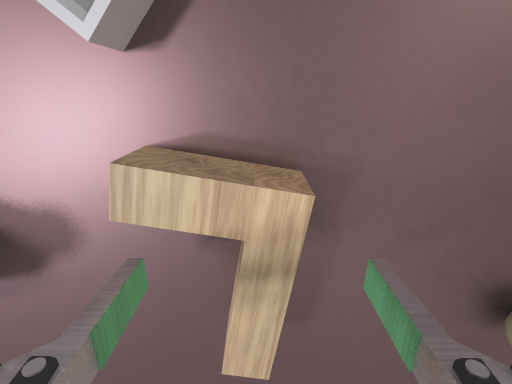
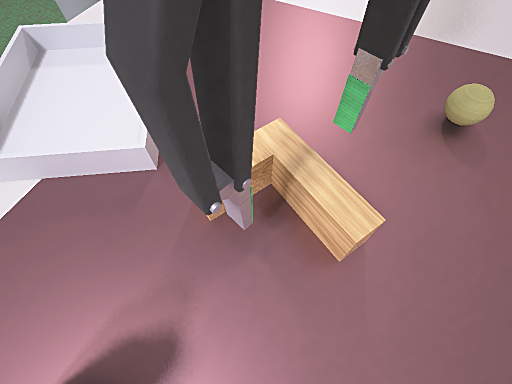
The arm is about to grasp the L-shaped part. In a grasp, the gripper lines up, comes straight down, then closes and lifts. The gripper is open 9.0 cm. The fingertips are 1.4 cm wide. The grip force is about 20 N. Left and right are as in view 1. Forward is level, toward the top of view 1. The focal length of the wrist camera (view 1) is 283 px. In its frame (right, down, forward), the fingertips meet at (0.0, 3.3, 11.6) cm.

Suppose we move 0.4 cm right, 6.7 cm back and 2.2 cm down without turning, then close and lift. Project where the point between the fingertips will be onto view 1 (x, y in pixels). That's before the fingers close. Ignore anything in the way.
(262, 351)

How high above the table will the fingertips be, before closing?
1.1 cm

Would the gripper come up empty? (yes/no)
yes
